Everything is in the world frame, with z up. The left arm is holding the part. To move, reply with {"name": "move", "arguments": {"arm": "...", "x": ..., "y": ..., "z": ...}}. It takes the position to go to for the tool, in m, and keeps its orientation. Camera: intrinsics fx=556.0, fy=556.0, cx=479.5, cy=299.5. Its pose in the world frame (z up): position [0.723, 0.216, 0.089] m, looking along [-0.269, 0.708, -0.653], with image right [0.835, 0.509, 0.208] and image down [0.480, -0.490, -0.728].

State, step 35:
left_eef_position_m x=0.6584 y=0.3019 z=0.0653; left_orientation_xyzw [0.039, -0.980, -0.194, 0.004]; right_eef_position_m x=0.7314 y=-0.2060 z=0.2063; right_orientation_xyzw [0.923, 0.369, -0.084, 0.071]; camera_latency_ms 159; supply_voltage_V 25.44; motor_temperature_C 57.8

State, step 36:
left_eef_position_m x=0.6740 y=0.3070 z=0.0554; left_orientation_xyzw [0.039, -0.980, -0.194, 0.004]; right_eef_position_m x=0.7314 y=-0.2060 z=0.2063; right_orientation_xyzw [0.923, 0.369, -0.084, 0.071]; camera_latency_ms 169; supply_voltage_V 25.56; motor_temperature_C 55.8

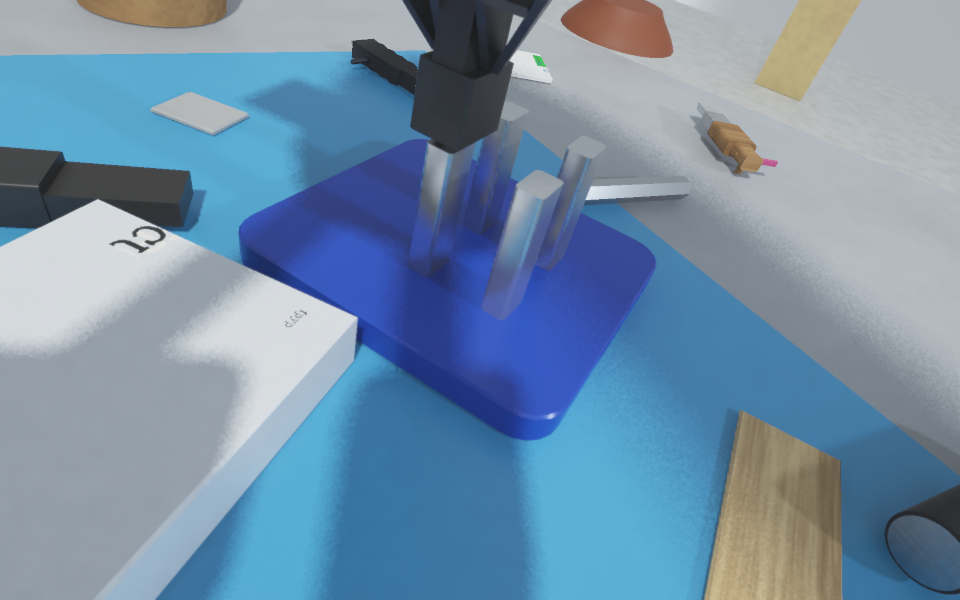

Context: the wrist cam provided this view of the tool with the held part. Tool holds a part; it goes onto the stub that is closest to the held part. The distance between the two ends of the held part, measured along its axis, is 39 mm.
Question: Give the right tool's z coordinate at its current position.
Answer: 0.2063 m
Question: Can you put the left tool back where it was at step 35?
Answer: {"name": "move", "arguments": {"arm": "left", "x": 0.6584, "y": 0.3019, "z": 0.0653}}
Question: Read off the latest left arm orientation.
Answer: [0.039, -0.980, -0.194, 0.004]
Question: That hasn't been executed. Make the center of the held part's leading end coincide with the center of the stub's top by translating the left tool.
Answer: {"name": "move", "arguments": {"arm": "left", "x": 0.6740, "y": 0.3069, "z": 0.0530}}
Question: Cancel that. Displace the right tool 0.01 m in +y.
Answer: {"name": "move", "arguments": {"arm": "right", "x": 0.7314, "y": -0.1960, "z": 0.2063}}
